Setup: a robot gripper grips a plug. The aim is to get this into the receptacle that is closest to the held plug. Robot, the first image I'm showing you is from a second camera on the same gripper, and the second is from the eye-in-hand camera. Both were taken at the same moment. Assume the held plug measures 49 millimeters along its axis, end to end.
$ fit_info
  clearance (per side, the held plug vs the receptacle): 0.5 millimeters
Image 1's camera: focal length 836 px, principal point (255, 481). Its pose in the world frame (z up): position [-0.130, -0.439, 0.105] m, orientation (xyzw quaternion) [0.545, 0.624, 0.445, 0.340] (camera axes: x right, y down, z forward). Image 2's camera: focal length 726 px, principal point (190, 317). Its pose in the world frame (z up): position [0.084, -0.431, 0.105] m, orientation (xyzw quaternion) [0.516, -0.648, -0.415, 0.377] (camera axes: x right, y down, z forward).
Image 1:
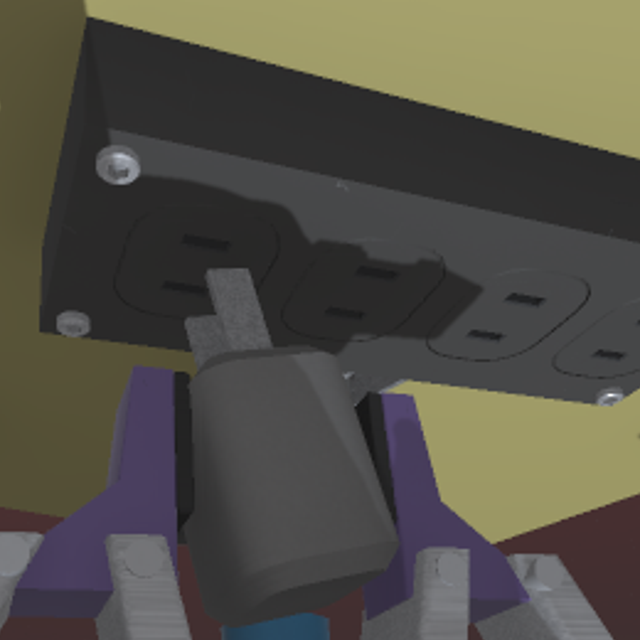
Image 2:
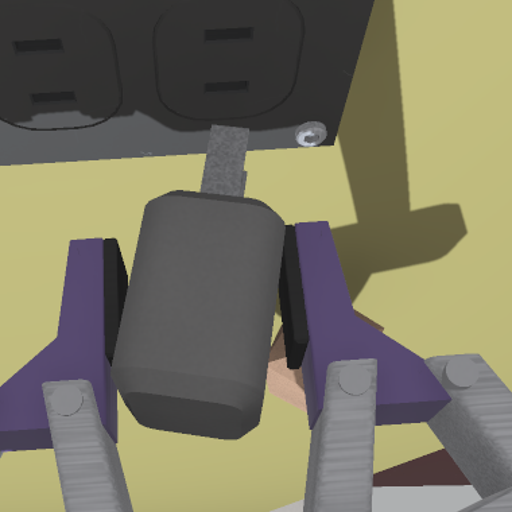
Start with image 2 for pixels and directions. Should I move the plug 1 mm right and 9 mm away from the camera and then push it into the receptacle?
Not yet. That move goes the wrong way. Swing the plug's tail end 13° right, pivoting on its tip. Move the plug 1 mm right and 9 mm toward the camera. Then guide it straight in.
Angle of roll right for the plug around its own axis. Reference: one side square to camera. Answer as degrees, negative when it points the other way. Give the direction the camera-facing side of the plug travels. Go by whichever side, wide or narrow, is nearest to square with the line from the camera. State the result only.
-5
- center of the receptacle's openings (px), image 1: (195, 267)
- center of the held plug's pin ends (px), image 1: (214, 294)
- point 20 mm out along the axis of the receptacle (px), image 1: (199, 373)
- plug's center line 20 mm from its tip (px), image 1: (248, 411)
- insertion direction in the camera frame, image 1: [-0.06, -0.93, 0.37]
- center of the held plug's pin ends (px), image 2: (230, 150)
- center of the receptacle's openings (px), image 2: (227, 63)
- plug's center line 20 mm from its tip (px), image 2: (213, 250)
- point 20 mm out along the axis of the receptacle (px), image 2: (237, 162)
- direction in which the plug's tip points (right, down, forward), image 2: [0.16, -0.92, 0.36]
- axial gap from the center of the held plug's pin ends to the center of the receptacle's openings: 11 mm
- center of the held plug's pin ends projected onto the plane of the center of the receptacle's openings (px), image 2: (225, 97)
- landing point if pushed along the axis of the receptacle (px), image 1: (211, 234)
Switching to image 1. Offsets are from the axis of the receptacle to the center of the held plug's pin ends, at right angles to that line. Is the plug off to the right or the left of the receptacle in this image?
The right
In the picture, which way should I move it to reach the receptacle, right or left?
left
